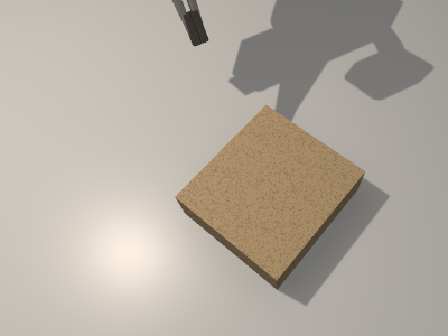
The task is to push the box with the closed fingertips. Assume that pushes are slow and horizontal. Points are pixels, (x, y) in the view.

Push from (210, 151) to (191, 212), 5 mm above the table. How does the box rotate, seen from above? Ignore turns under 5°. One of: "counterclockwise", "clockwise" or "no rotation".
counterclockwise
